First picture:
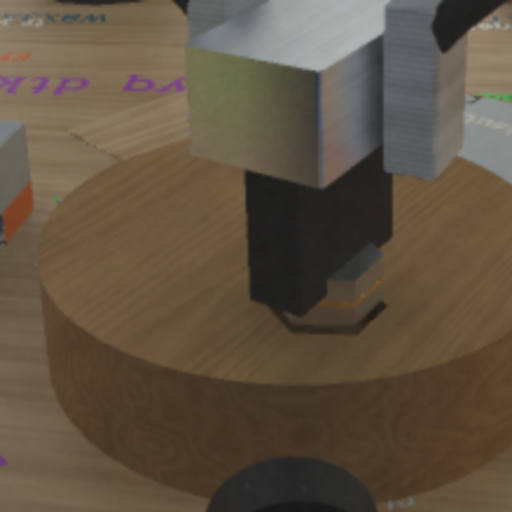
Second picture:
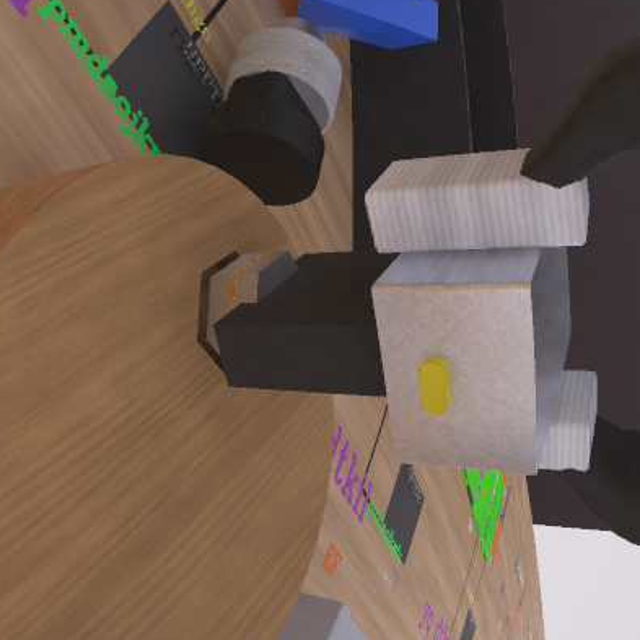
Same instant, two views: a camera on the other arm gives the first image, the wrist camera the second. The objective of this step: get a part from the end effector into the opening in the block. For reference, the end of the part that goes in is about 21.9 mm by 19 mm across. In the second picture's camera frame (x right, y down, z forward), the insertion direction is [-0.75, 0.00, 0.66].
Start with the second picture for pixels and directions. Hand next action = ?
It's lined up and straight, so slide it straight in.
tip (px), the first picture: (324, 298)
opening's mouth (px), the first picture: (324, 303)
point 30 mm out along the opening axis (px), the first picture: (324, 158)
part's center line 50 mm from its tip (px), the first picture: (320, 45)
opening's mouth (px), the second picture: (232, 313)
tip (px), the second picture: (237, 314)
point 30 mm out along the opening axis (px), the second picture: (390, 312)
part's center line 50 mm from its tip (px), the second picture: (523, 313)
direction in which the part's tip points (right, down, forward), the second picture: [-0.75, 0.00, 0.66]
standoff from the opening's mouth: 0.11 cm
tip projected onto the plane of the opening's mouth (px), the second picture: (232, 314)
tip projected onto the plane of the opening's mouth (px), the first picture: (324, 303)
